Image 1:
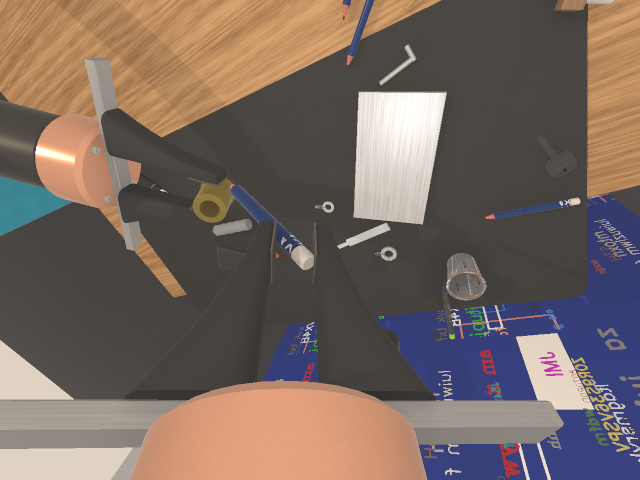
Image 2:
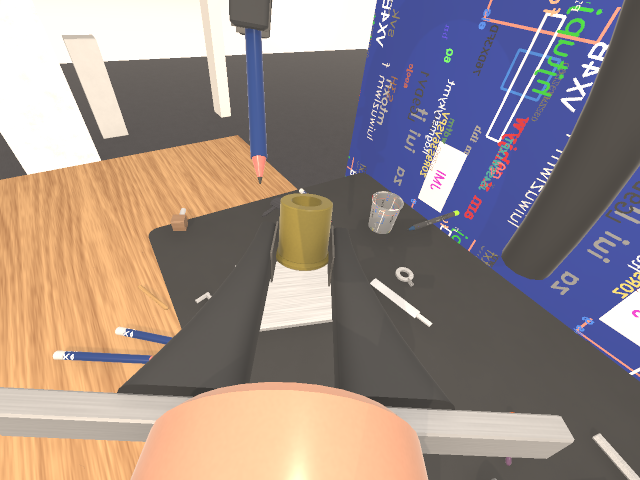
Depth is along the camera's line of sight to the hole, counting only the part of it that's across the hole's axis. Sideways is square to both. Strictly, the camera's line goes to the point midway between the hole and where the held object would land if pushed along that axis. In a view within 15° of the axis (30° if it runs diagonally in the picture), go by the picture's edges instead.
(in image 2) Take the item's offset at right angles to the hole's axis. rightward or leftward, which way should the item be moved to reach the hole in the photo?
rightward
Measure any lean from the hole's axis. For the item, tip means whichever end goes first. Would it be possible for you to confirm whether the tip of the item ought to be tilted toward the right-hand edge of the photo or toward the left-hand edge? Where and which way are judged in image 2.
It ought to be tilted toward the left-hand edge.
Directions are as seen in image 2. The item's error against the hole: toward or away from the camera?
Away
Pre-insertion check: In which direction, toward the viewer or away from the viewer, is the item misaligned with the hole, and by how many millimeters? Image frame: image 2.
Away from the viewer, 14.2 mm
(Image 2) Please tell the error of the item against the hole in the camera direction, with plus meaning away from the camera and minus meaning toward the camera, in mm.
+14.2 mm
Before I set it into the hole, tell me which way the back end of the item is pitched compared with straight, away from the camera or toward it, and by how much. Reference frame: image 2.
Away from the camera by 30°
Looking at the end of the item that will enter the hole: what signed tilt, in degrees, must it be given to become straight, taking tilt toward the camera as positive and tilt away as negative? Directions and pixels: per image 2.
-30°
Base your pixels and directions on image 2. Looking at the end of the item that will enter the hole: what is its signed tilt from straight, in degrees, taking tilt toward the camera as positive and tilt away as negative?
30°
